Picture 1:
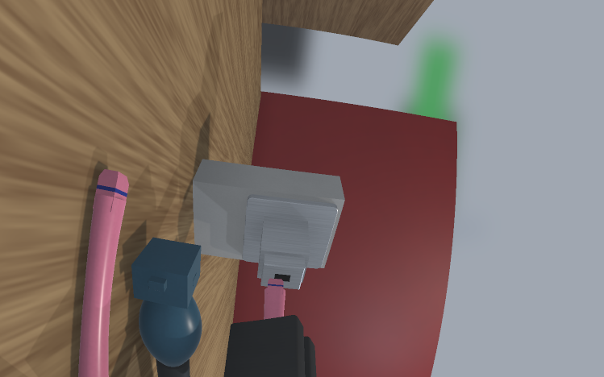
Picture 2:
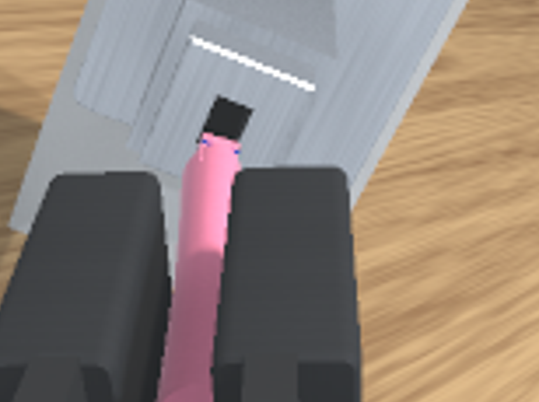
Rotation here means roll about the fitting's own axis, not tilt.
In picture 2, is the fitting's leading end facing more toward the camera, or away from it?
Away

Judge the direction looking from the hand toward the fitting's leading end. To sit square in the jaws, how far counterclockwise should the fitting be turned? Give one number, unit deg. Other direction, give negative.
+23

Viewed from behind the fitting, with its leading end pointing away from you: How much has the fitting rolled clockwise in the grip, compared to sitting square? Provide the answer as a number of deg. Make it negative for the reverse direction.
+23
